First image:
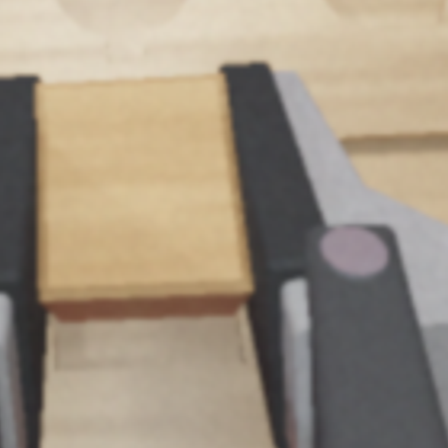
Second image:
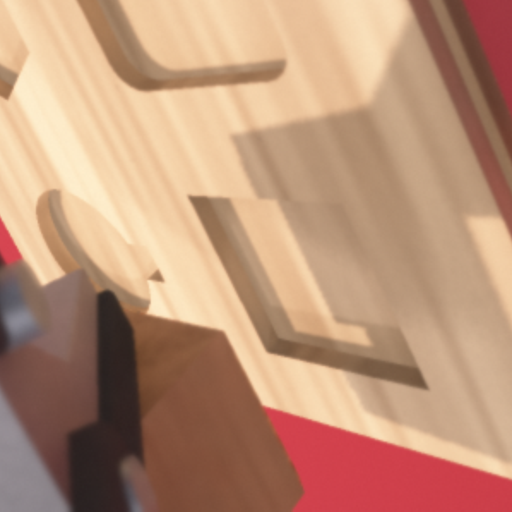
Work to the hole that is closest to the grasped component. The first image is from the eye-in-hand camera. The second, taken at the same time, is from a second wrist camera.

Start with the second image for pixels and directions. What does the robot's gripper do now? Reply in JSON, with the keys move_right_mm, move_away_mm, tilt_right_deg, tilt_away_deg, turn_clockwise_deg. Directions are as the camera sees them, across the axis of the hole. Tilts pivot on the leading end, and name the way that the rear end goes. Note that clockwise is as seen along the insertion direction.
{"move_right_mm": 1.0, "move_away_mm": -1.0, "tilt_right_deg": 0, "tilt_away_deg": 0, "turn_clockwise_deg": 0}

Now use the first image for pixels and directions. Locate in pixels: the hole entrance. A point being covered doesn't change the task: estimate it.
[141, 259]

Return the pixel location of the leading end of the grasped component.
[140, 223]

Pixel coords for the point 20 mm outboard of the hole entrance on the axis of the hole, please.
[139, 230]

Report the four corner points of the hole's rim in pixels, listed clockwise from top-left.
[50, 166], [219, 158], [244, 364], [54, 371]

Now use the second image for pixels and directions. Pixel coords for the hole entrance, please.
[300, 286]

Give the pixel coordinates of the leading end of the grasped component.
[200, 386]

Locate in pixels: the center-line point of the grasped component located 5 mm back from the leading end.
[168, 424]

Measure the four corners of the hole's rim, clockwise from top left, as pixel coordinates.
[186, 195], [342, 203], [430, 390], [266, 352]

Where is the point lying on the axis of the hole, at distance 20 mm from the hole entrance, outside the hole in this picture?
[181, 425]

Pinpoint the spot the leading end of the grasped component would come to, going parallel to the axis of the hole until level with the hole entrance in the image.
[289, 283]

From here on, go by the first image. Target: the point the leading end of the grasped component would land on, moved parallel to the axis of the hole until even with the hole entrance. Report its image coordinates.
[141, 246]
